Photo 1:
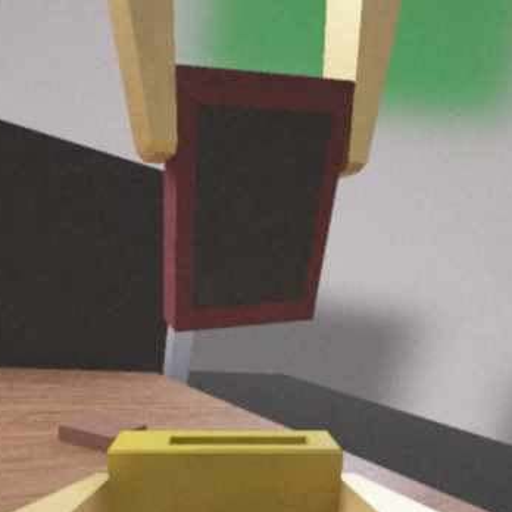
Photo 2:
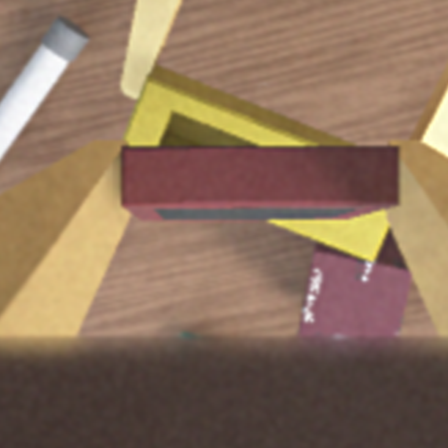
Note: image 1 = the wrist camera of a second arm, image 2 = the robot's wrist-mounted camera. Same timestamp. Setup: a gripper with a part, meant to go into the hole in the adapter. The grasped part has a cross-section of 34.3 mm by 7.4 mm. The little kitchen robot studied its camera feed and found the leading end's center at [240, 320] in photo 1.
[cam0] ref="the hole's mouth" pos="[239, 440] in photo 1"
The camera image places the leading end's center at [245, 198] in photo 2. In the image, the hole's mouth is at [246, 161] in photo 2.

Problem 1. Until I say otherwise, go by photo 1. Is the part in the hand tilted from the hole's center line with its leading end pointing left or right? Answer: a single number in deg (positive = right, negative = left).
-4.5

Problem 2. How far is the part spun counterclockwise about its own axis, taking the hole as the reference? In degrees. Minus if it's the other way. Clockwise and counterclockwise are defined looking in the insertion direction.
22.0

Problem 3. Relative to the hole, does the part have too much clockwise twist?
No.

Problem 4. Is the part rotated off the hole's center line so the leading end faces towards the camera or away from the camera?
away

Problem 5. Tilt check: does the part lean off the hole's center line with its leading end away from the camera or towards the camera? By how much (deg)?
away, 18.3°
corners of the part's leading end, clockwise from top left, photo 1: [166, 321], [297, 310], [310, 320], [175, 332]
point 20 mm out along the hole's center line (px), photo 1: [240, 358]
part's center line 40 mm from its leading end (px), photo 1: [260, 107]
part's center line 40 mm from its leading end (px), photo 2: [260, 179]
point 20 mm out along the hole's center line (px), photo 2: [245, 186]
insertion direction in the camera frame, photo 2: [-0.01, -0.22, 0.98]
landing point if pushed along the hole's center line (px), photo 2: [247, 161]
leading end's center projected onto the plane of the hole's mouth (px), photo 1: [239, 440]
